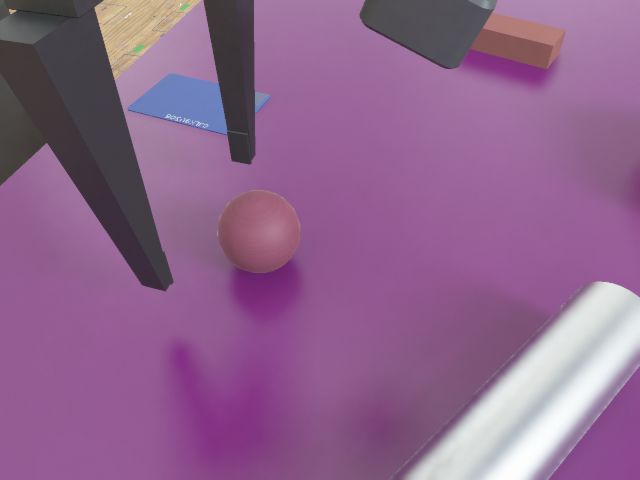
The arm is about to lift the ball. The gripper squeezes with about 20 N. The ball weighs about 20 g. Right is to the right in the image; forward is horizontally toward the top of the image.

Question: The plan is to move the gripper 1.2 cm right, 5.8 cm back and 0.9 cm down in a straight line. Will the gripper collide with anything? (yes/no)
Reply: yes
